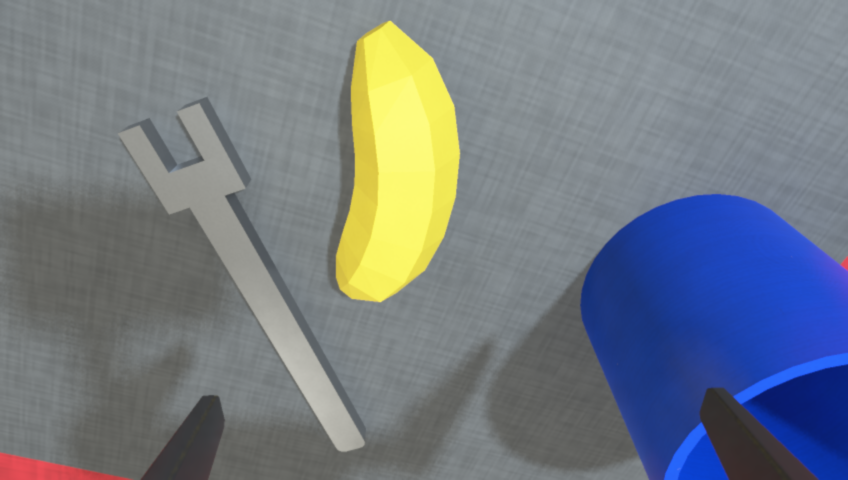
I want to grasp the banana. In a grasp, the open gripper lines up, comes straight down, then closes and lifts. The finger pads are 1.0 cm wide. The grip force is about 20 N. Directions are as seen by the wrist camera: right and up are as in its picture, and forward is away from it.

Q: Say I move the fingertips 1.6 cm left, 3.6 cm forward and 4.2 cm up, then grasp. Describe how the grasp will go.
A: The fingers miss it, and close on air.

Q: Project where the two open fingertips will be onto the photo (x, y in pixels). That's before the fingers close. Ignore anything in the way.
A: (211, 223) and (587, 218)

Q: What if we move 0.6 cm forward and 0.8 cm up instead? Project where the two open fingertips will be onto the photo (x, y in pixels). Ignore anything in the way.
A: (231, 365) and (690, 358)

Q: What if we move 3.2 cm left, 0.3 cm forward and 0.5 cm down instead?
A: (85, 425) and (555, 418)
